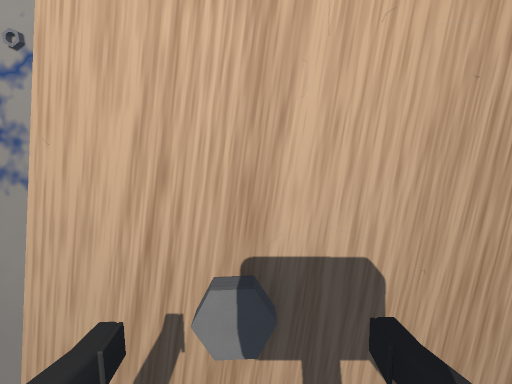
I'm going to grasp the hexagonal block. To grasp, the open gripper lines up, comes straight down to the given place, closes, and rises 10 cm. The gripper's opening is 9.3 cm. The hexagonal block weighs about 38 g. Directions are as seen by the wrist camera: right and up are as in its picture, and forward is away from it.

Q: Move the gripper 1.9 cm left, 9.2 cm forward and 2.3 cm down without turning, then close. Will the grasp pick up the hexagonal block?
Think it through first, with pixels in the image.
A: Open fingertips: (149, 314) and (293, 312)
Their height above the table: 1.6 cm
Way in: clear.
The fingers overlap it by 0.5 cm from their tips.
Width at the pads: 5.5 cm
Once gripped, the pads press on it about 15° from head-on.
Weight: about 38 g
Center of mass: (234, 316), 0.5 cm horizontally from the middle of where it's gripped
The pads can hold that.
Answer: Yes
